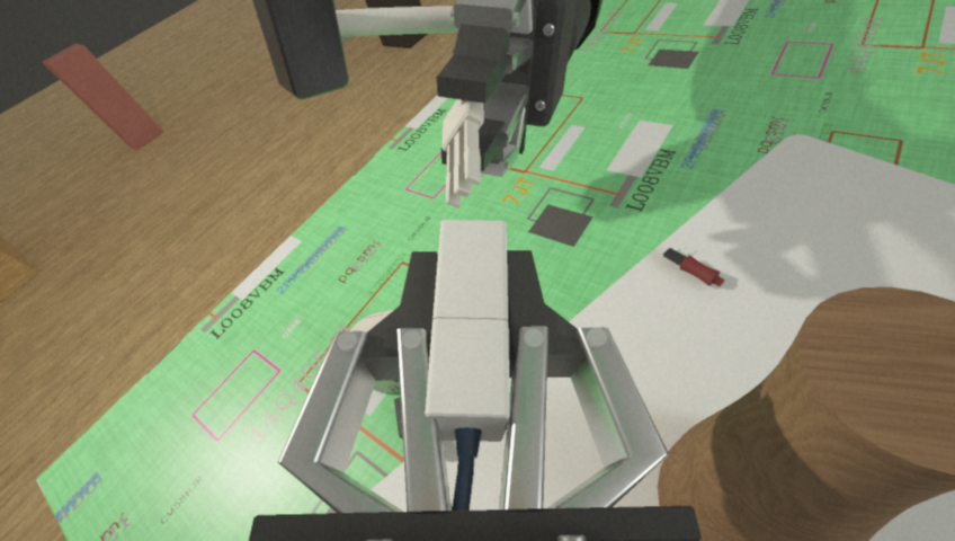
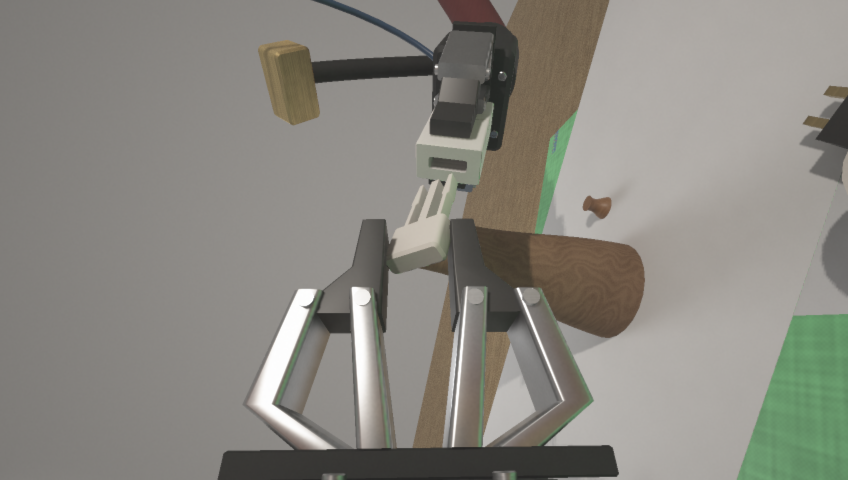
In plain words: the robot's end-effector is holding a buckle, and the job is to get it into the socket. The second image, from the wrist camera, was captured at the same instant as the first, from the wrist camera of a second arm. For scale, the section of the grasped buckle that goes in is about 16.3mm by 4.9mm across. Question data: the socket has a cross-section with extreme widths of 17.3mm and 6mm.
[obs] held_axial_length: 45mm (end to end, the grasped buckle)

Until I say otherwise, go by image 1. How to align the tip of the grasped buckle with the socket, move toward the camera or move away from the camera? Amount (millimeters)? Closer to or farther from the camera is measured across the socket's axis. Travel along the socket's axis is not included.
Toward, 1 mm
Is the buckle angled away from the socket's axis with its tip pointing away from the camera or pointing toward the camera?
Toward
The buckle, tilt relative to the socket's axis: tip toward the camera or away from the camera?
Toward
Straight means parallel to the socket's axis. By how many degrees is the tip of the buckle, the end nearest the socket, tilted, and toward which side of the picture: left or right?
2° to the right
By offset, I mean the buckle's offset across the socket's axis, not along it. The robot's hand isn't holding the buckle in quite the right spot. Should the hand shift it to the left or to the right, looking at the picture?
It should shift it to the right.
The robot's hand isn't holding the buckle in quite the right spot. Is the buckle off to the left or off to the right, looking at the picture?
It's off to the left.
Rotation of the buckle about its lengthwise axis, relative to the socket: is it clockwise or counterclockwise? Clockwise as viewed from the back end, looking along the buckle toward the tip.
Counterclockwise
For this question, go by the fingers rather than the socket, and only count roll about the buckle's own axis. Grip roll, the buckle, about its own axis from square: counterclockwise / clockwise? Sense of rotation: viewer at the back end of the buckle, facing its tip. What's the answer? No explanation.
Counterclockwise
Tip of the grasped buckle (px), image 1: [462, 193]
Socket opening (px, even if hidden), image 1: [473, 249]
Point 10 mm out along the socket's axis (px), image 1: [474, 223]
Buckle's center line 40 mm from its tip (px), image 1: [462, 116]
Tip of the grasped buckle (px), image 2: [438, 184]
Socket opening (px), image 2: [447, 164]
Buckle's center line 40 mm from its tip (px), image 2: [416, 250]
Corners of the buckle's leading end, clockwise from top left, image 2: [419, 186], [452, 173], [458, 183], [425, 196]
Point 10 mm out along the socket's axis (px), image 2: [443, 176]
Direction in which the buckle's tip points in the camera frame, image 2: [0.20, -0.62, 0.76]
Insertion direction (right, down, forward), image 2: [0.23, -0.65, 0.72]
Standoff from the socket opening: 23 mm
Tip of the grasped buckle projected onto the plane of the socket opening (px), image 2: [449, 156]
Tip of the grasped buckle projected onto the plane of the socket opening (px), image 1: [459, 250]
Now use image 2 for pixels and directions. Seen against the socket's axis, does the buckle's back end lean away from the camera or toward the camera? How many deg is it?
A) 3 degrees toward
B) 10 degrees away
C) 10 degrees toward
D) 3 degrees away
A
